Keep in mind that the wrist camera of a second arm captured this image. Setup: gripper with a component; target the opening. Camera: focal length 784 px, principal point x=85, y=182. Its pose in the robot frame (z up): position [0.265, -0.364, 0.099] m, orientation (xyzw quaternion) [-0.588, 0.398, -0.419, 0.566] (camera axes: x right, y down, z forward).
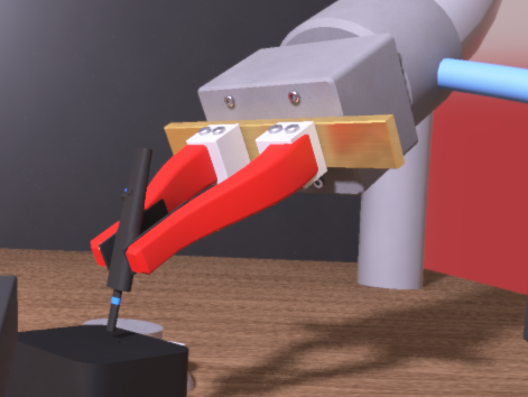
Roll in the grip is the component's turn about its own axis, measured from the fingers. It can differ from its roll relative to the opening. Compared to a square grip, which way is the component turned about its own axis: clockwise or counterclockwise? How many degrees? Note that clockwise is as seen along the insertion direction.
Can't tell exactly from this view: probably between 19° clockwise and 25° counterclockwise. I'd look again from closer, or from another side.

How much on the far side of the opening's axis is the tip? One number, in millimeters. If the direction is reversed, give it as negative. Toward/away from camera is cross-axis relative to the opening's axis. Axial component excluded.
5.2

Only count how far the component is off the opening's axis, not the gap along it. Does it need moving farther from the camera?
No.

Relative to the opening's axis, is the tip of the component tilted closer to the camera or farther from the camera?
closer

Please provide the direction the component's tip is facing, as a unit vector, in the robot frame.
[-0.11, 0.11, -0.99]

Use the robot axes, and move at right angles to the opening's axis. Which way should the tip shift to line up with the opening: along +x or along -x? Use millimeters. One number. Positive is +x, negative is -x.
-3.5

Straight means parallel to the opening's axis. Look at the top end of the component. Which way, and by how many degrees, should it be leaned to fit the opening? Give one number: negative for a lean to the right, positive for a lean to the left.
+8°

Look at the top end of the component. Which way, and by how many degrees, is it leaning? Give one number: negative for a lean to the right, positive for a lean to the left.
-8°

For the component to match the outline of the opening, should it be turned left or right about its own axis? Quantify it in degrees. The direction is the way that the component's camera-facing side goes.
Can't tell exactly from this view: probably between 25° left and 19° right. A closer look or another angle would help.

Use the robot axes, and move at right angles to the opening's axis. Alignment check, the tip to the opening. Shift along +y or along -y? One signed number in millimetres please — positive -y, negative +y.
6.5
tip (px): x=110, y=330
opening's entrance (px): x=124, y=342
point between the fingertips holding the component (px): x=115, y=260
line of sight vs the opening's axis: 78°
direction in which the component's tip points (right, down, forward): [-0.19, 0.98, -0.06]
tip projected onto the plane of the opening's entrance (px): x=110, y=338
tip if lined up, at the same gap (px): x=124, y=334
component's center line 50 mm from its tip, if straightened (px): x=116, y=192
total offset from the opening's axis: 7.4 mm
